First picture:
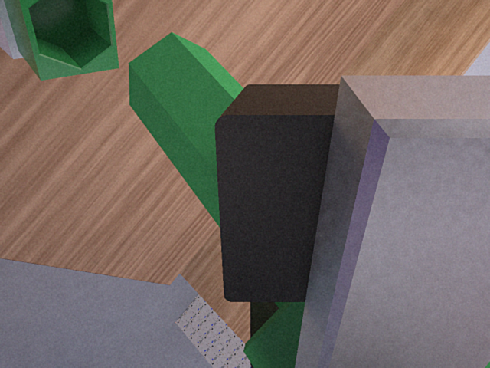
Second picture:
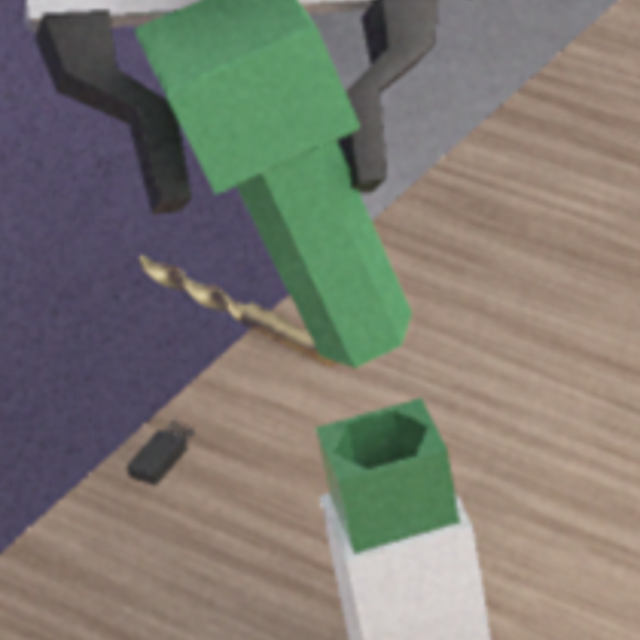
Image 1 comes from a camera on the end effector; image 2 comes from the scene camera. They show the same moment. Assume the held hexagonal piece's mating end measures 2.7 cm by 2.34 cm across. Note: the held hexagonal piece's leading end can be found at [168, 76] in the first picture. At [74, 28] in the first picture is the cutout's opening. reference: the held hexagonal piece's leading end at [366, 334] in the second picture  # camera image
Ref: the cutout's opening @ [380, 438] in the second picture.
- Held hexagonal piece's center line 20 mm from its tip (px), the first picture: [206, 122]
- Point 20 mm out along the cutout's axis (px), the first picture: [98, 51]
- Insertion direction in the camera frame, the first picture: [-0.63, -0.58, 0.52]
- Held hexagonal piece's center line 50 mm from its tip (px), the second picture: [297, 186]
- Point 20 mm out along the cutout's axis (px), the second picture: [369, 381]
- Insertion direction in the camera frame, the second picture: [0.05, 0.80, 0.60]
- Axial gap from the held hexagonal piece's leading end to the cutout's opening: 43 mm
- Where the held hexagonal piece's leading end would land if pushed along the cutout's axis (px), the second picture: [390, 459]
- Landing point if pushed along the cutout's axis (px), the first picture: [105, 26]
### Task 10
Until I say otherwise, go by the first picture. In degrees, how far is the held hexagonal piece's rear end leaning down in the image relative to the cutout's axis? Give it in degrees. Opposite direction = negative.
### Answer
11
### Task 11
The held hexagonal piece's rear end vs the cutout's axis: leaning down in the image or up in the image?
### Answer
Down
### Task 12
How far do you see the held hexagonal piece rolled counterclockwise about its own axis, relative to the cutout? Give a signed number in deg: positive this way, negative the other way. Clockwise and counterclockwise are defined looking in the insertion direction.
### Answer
2
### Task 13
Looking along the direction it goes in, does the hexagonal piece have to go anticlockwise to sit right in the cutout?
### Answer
No
